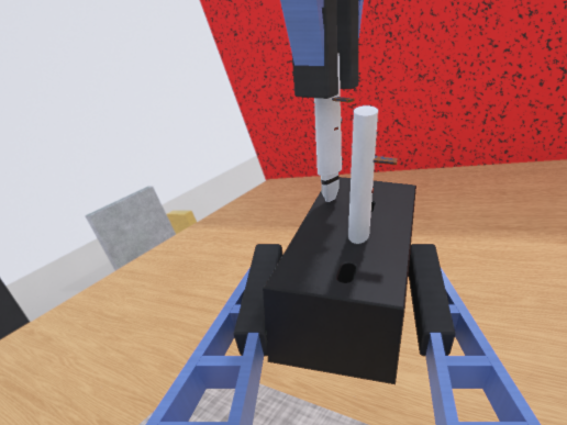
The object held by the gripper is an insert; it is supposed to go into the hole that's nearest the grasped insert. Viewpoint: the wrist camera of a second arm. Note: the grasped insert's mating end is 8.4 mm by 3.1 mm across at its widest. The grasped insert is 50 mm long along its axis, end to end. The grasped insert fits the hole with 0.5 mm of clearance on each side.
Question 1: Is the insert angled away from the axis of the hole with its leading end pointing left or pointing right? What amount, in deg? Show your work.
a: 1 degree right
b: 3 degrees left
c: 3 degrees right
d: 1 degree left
Leading end at (330, 199)
30 mm back along its center line: (328, 117)
If it were straight, that would be at (332, 119)
The difference has a component of 4.6 px left
At about 2.98 px/mm, that's 4.6 / 2.98 = 1.5 mm
Its tail end leans asin(1.5 / 30) = 3° that way, so its leading end points right
Final answer: c
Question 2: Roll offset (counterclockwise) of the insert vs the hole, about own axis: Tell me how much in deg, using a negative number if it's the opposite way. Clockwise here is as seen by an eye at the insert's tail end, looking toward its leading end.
-24
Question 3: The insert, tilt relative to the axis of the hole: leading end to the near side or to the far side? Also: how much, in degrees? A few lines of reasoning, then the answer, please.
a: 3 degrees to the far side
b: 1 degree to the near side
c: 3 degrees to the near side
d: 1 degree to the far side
If it were straight, the insert would be seen about 64° from end-on
It's seen about 67° from end-on
Its tail end leans 67 - 64 = 3° to the far side, so its leading end points to the near side
Final answer: c
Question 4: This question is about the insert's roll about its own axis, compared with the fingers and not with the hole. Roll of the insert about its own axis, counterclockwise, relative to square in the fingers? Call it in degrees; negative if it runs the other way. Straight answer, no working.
-15
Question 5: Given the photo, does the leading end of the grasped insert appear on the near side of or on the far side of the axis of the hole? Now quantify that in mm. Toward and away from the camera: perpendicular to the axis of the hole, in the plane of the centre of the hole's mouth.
3.3 mm to the far side
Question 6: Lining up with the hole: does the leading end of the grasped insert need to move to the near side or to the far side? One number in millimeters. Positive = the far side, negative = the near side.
-3.3
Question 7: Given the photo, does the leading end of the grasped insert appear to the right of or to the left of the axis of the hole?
left
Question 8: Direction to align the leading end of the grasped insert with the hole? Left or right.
right
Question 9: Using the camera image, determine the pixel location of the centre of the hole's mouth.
(367, 206)
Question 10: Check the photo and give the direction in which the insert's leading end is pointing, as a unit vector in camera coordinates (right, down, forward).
[0.01, 0.92, 0.39]
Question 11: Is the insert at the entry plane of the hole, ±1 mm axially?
yes
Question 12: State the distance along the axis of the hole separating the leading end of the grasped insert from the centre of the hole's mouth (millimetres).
0.2
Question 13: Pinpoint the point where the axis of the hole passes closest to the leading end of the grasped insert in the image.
(368, 205)
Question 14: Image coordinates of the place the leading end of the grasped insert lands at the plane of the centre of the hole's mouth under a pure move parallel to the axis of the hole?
(330, 200)
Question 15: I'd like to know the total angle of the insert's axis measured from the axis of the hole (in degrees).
4
